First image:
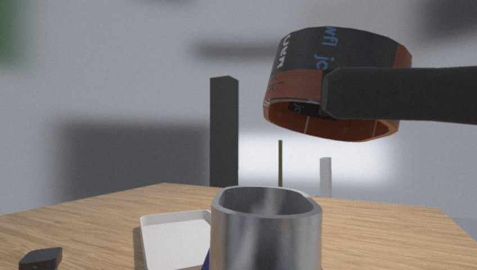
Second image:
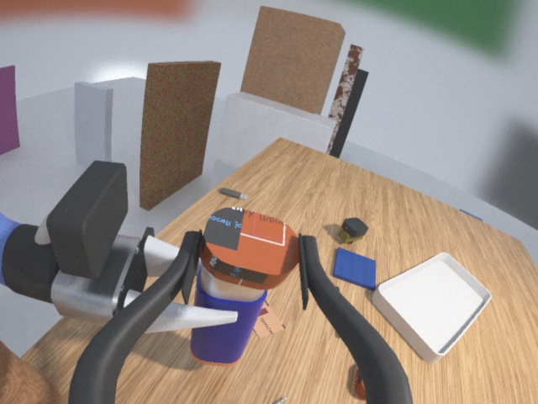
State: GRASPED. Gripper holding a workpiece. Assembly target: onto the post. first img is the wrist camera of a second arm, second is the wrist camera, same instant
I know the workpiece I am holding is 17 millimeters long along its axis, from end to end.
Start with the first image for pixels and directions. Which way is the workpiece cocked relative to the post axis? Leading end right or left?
left

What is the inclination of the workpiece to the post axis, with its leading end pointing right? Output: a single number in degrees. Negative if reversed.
-12

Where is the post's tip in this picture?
(263, 197)

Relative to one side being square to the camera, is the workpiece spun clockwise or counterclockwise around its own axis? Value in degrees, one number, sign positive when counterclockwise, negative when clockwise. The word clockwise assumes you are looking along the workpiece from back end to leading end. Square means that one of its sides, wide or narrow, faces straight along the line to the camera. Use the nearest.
8

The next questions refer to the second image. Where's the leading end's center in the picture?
(244, 257)

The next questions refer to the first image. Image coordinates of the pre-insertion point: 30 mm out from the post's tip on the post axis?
(266, 93)

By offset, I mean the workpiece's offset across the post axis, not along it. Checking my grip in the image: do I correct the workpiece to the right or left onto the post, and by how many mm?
Left, 15.0 mm

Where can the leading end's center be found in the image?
(318, 125)

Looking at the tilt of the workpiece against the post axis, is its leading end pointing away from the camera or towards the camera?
towards

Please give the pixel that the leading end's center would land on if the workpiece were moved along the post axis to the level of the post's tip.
(317, 199)

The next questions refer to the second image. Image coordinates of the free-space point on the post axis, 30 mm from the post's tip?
(247, 225)

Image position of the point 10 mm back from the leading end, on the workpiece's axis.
(250, 246)

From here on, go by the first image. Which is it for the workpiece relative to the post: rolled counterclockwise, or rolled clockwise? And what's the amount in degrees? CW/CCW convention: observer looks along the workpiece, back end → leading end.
5° clockwise

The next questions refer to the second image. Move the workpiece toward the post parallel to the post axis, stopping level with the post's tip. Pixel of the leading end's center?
(237, 283)

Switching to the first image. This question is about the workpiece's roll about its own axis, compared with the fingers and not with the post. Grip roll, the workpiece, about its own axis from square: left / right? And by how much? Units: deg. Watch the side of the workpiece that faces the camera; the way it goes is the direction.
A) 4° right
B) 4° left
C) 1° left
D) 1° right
B

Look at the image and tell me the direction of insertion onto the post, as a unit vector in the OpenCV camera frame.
[-0.03, 1.00, -0.03]

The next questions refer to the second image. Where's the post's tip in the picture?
(237, 264)

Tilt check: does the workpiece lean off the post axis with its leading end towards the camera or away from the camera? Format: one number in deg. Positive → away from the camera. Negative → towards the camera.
12

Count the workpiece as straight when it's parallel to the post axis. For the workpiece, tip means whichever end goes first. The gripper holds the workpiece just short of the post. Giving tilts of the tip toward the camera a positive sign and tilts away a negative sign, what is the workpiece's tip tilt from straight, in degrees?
-12°
